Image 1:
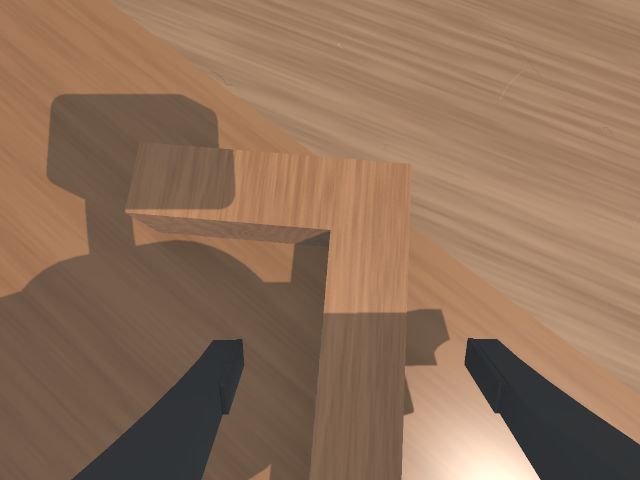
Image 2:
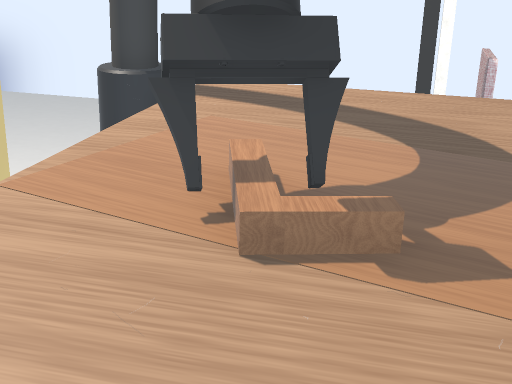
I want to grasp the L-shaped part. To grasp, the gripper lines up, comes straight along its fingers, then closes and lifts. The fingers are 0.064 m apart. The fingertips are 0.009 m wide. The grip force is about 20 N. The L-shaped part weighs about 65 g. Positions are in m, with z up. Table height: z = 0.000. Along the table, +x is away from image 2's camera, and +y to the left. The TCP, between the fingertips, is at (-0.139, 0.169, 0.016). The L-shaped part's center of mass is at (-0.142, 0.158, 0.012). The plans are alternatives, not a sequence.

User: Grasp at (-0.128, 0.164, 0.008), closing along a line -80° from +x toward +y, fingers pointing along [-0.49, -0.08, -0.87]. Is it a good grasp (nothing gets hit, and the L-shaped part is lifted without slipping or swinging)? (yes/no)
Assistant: yes

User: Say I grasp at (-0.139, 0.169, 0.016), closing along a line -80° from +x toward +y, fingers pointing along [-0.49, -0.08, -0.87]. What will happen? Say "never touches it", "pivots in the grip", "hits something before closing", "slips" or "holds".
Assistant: holds

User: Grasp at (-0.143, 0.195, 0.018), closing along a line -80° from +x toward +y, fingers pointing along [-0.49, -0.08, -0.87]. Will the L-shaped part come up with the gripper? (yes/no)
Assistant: no

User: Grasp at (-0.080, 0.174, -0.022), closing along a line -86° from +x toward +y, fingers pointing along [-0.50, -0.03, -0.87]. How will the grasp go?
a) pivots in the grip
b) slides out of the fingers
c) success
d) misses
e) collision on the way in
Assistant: e

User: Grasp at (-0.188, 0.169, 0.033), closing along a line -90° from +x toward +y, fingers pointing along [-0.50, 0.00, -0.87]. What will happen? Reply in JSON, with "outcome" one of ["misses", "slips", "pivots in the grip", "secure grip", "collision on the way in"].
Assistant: {"outcome": "misses"}

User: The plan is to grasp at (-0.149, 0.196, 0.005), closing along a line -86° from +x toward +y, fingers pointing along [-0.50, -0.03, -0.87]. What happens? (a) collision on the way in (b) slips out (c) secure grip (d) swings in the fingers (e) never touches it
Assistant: a

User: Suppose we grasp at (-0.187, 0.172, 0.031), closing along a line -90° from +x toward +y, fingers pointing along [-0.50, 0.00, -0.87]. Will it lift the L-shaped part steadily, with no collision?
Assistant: No.

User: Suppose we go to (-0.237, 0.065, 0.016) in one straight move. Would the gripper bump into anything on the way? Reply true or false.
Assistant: true

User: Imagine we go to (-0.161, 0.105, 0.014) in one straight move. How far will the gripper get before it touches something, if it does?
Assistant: About 0.021 m

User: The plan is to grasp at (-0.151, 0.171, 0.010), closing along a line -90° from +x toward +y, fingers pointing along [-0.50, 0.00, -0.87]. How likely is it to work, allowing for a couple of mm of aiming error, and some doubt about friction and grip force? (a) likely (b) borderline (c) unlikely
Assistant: a
